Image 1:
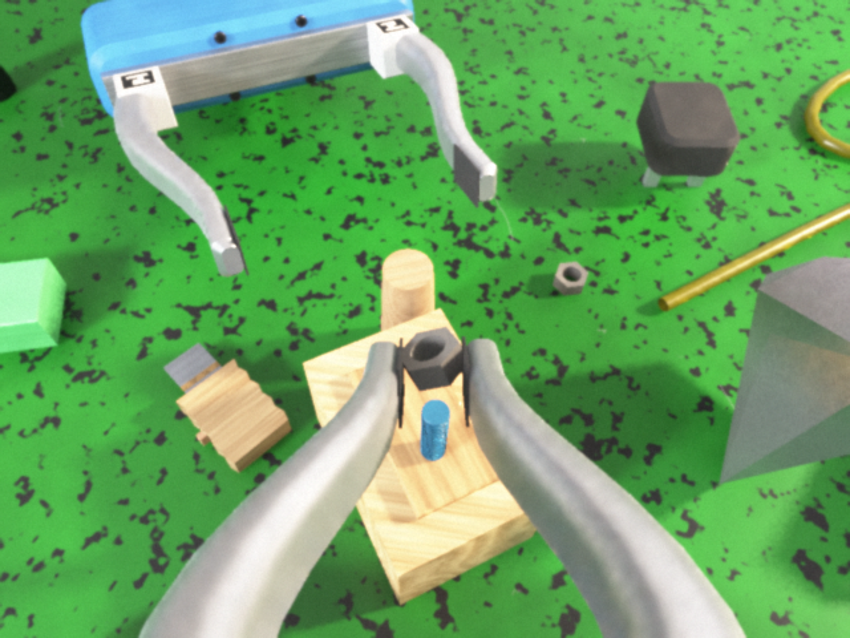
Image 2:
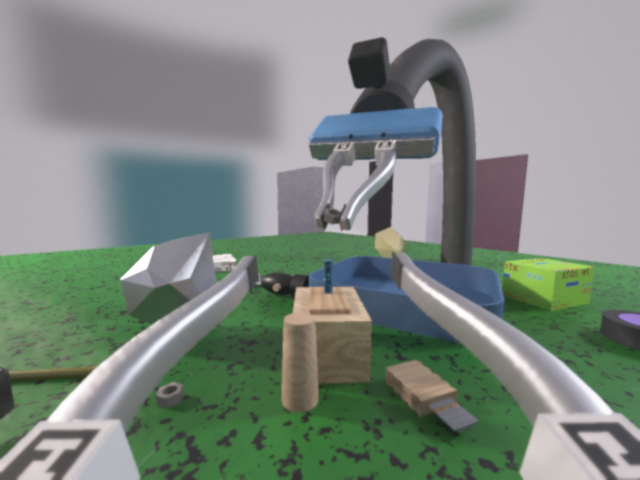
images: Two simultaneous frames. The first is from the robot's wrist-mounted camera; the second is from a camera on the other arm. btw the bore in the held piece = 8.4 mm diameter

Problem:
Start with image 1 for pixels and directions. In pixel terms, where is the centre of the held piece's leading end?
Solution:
(438, 369)
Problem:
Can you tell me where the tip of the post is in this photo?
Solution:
(436, 411)
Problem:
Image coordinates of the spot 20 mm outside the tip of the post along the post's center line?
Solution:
(438, 376)
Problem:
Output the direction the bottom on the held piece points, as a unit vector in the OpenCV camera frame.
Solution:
[0.35, 0.75, 0.56]
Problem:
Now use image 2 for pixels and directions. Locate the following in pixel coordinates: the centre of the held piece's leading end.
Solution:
(331, 219)
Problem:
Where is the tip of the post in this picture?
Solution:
(328, 260)
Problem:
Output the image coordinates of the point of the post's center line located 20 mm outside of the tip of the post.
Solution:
(328, 234)
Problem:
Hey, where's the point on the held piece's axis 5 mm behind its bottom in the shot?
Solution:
(333, 214)
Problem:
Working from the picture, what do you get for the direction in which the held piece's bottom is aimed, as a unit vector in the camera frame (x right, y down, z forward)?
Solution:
[-0.21, 0.80, 0.56]
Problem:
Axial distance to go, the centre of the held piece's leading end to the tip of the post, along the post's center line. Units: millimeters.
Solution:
31 mm
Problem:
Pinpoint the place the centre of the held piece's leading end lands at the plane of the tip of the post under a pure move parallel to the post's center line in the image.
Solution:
(331, 259)
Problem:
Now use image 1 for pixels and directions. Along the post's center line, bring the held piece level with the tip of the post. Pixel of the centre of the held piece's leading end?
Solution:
(433, 426)
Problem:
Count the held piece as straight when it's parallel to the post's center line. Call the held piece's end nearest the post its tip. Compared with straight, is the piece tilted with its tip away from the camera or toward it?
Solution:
It's tilted with its tip toward the camera.
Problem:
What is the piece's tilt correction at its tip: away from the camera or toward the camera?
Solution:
The tip needs 18° away from the camera.
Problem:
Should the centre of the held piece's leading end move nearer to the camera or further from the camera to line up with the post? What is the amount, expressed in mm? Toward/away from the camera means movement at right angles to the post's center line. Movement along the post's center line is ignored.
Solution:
further, 4 mm
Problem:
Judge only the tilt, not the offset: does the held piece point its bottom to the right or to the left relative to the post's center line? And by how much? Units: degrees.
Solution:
right, 23°
